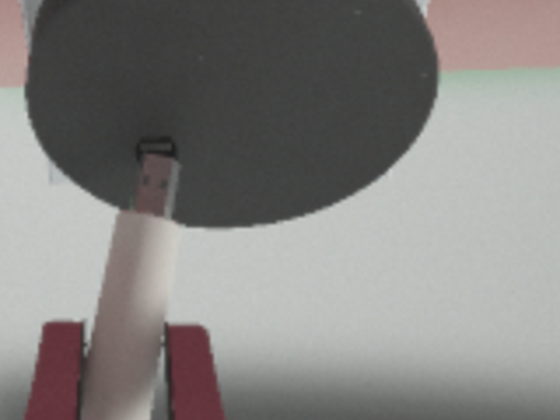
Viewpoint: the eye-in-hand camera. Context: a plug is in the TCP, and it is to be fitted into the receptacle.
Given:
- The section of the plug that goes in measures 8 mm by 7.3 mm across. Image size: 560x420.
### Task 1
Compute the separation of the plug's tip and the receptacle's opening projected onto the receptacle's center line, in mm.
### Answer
2.1 mm
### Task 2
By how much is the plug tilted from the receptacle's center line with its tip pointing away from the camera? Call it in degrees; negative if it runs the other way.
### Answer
-20
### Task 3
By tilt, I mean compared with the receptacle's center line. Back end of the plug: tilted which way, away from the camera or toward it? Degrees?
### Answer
Away from the camera, 20°
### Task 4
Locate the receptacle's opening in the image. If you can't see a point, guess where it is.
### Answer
[156, 150]
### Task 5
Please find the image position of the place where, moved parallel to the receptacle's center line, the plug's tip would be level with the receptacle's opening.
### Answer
[159, 152]
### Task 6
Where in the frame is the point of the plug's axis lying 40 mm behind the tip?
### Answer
[118, 381]
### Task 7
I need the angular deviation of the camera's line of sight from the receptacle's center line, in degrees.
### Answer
50 degrees
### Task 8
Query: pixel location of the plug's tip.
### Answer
[160, 160]
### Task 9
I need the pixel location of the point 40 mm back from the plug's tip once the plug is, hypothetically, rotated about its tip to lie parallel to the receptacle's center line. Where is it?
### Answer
[170, 361]
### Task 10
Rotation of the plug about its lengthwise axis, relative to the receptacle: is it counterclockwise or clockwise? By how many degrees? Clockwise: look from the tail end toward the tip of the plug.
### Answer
Unclear from this view: probably between 15 degrees clockwise and 16 degrees counterclockwise. I'd look again from closer, or from another side.
